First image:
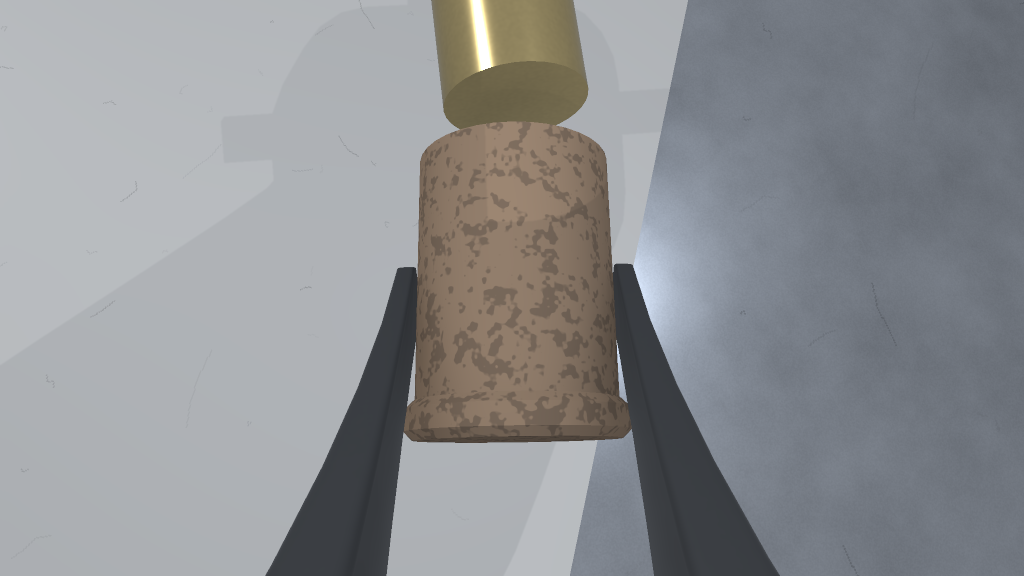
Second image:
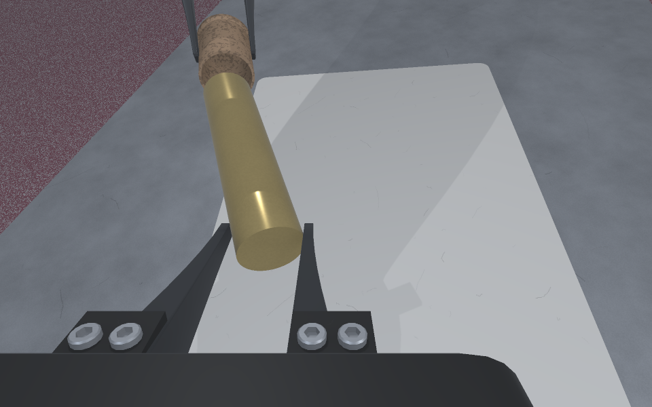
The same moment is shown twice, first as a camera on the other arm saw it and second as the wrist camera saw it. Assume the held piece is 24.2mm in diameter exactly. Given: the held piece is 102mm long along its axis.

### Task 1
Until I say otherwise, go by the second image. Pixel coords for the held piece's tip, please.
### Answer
[227, 94]

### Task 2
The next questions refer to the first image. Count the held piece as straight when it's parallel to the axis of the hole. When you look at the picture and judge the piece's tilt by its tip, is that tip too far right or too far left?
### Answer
The tip is too far right.

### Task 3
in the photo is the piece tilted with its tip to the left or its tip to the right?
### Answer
right

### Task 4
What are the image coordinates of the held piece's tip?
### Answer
[516, 103]

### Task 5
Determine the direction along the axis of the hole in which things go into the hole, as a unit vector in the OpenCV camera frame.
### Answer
[0.01, 0.97, -0.25]

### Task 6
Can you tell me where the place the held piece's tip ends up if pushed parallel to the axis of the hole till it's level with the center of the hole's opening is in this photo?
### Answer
[517, 174]

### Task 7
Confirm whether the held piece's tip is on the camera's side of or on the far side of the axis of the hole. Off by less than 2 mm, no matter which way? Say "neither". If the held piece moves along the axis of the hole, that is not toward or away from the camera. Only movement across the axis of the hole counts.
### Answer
Far side

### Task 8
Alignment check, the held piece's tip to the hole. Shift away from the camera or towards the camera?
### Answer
Towards

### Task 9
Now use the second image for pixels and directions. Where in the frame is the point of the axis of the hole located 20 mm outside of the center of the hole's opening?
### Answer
[228, 97]

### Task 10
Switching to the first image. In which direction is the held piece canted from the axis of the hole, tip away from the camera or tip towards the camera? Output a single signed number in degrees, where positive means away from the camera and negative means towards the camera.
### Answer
+1

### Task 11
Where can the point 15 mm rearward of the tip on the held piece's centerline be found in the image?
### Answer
[504, 24]

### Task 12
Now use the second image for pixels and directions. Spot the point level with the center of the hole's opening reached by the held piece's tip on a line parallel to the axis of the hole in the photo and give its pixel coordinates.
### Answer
[226, 81]

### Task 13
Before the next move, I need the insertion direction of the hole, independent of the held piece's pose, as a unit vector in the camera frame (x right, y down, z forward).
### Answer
[-0.21, -0.74, 0.64]

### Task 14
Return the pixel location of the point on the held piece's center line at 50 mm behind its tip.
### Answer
[244, 154]

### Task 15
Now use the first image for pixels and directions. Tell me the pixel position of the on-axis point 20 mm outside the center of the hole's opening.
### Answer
[511, 55]

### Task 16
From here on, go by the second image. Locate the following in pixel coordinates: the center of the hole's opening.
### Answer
[227, 76]

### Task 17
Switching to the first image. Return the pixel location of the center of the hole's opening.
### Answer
[513, 167]
